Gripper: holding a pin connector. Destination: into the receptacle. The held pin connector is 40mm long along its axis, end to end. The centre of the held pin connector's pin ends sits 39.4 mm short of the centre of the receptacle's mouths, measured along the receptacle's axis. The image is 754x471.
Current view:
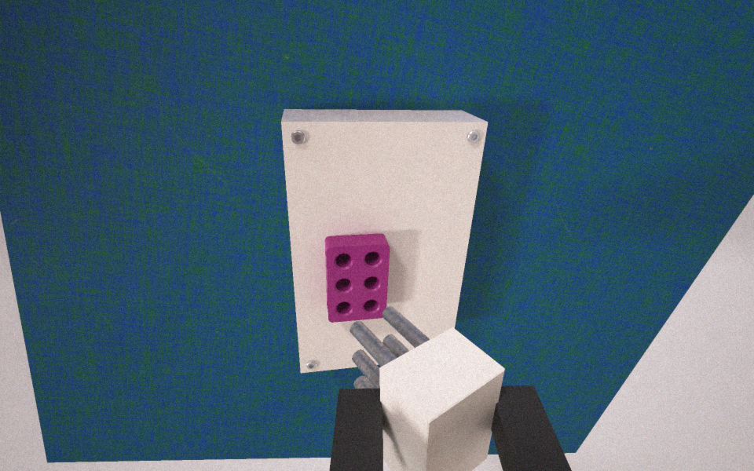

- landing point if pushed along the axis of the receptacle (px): (357, 281)
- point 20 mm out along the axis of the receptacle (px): (365, 315)
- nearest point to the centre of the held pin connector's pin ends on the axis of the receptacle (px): (373, 352)
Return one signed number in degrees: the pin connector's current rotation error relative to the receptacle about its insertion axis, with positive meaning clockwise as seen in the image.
-3.7
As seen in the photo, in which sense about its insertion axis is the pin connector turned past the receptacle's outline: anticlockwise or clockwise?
anticlockwise
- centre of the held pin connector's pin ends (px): (373, 347)
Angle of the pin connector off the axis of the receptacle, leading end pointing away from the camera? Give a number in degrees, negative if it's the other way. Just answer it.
-5.1
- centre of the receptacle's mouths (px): (358, 285)
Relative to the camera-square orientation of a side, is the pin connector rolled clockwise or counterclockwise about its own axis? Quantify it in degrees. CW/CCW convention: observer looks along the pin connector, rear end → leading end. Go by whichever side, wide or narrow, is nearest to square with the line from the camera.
28.1° clockwise
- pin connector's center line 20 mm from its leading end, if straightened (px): (385, 397)
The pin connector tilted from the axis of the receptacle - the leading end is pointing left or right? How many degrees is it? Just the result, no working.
23.9° left
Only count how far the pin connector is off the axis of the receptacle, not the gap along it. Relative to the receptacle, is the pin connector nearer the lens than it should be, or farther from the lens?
Nearer
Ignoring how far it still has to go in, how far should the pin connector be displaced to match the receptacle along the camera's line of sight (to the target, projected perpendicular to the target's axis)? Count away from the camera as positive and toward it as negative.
+1.9 mm
